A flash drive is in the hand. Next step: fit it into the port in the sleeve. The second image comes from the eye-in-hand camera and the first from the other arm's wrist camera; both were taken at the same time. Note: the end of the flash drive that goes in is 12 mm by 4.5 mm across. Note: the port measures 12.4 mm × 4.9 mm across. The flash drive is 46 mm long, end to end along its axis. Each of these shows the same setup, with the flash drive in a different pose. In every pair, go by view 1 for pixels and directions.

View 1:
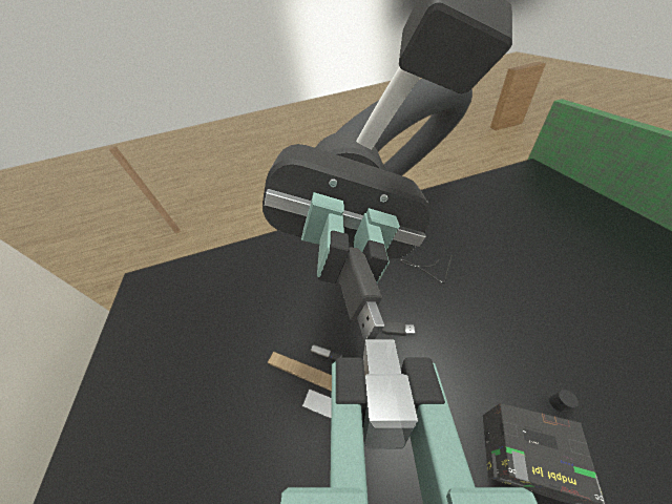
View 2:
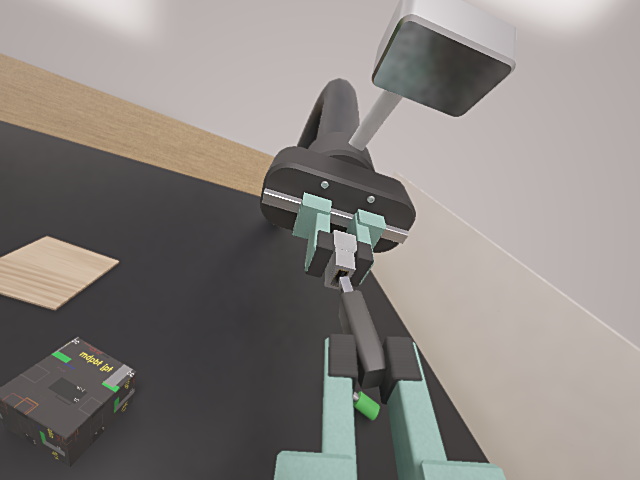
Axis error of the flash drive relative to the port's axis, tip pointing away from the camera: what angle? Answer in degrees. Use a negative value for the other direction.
7
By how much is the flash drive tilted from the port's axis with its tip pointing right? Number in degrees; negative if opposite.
10
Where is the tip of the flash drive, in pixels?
(374, 334)

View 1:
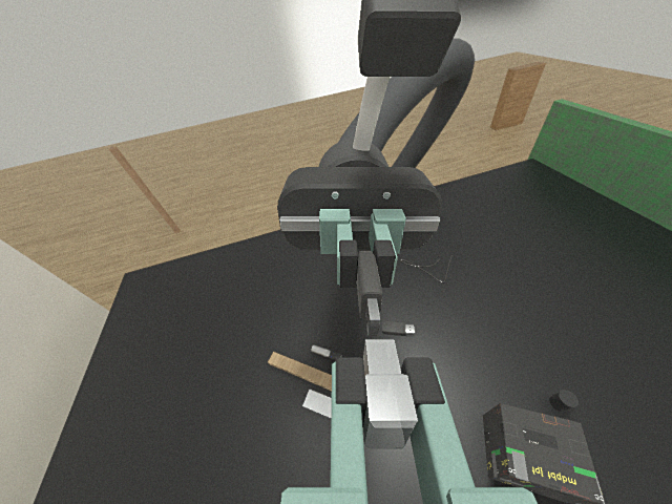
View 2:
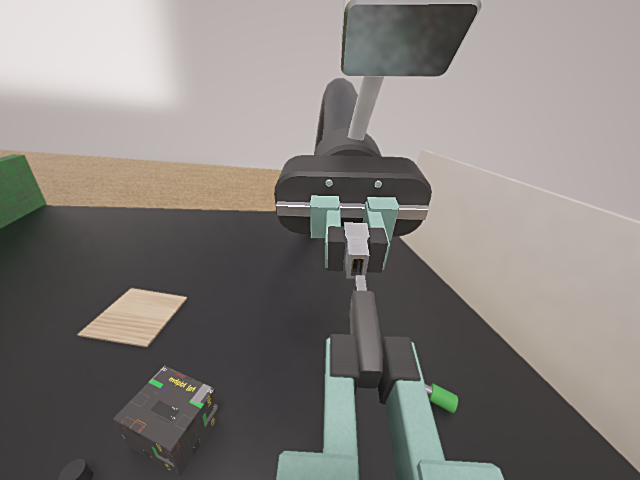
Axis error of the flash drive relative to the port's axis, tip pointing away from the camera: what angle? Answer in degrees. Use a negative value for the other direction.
0
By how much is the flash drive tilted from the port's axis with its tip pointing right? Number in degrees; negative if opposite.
0
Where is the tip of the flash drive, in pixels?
(374, 328)

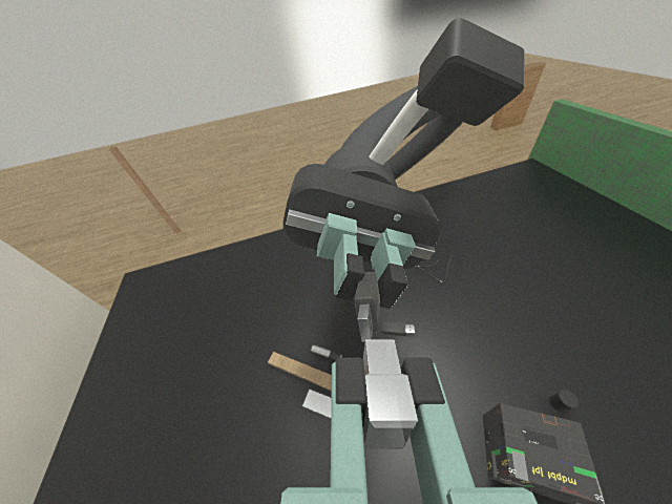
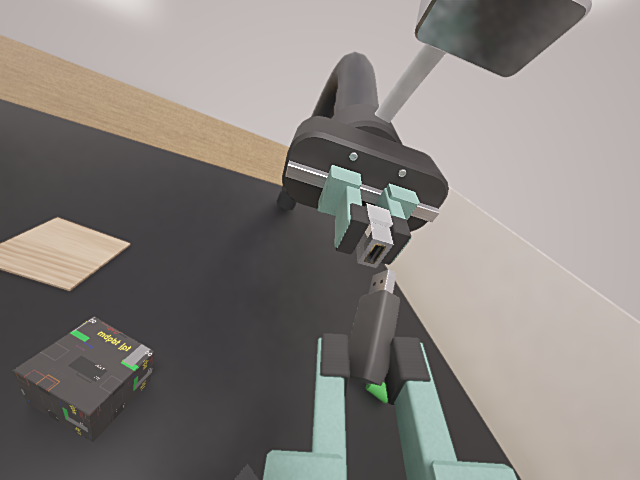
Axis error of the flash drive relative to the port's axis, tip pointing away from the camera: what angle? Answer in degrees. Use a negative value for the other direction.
-19
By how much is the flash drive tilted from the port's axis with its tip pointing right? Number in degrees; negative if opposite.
-8
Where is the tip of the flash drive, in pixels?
(364, 330)
